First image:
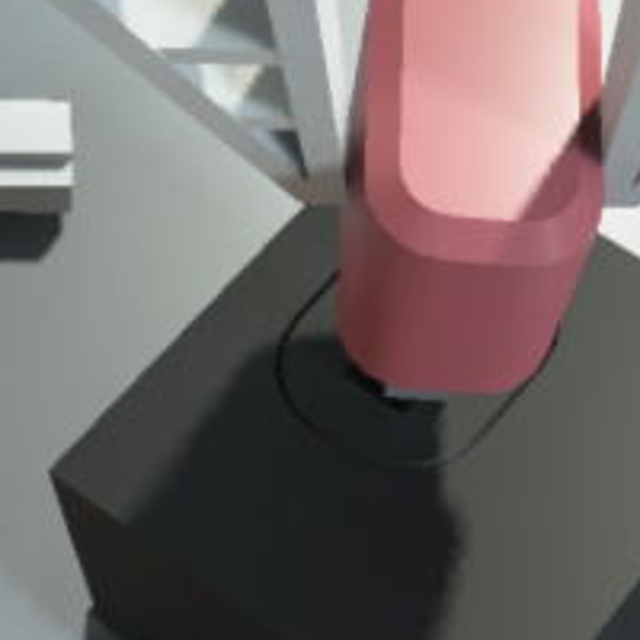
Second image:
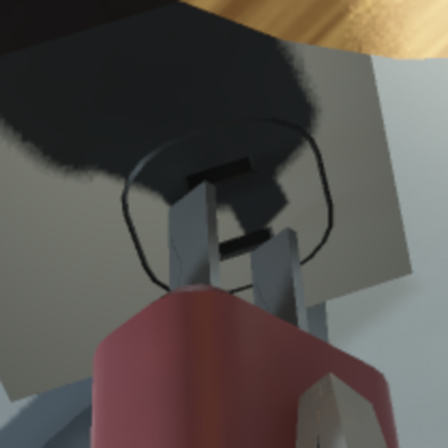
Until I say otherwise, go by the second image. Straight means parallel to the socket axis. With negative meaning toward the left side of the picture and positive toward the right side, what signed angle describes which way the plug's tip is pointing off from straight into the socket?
+9°

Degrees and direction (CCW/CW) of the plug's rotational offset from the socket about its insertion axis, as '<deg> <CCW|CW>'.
36 CCW
